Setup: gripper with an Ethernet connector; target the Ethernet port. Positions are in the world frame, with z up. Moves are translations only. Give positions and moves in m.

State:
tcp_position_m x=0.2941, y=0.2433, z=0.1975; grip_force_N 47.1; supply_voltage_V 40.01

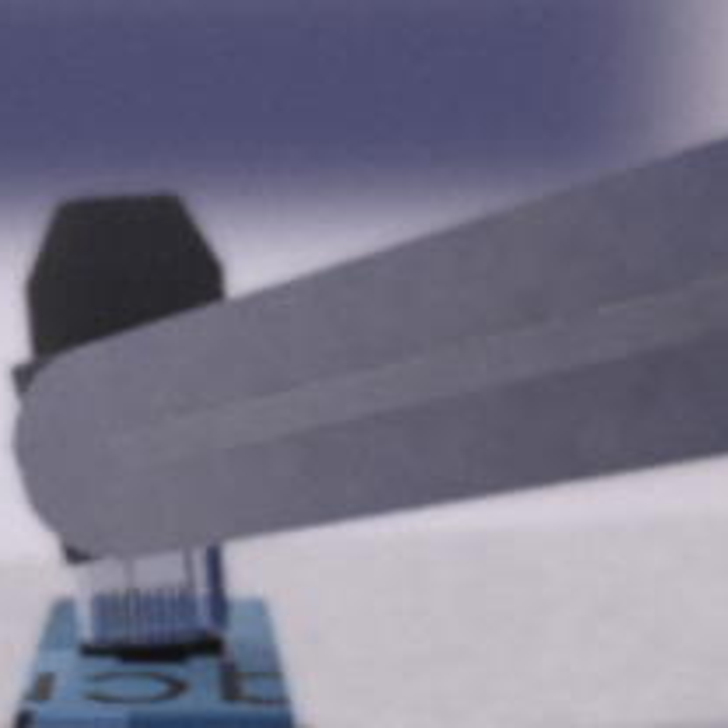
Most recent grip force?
47.1 N
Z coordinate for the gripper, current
0.1975 m
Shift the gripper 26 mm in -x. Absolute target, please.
x=0.2681, y=0.2433, z=0.1975
